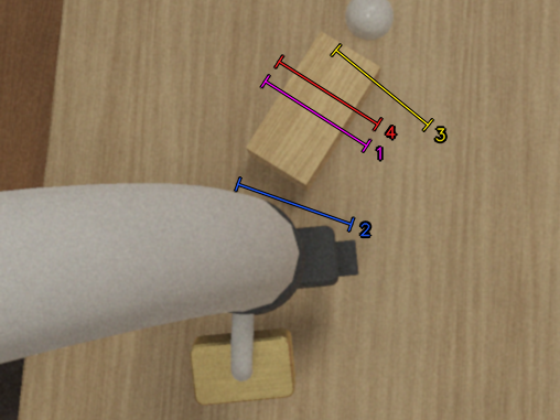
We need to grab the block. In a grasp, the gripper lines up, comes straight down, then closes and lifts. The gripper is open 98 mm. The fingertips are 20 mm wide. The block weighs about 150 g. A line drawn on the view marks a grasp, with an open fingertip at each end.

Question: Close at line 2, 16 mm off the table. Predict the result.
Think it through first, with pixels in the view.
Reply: Open fingertips: (238, 184) and (351, 224)
Way in: clear.
Between the pads: nothing. They close 5 mm to the side of it.
Answer: The fingers miss it, and close on air.
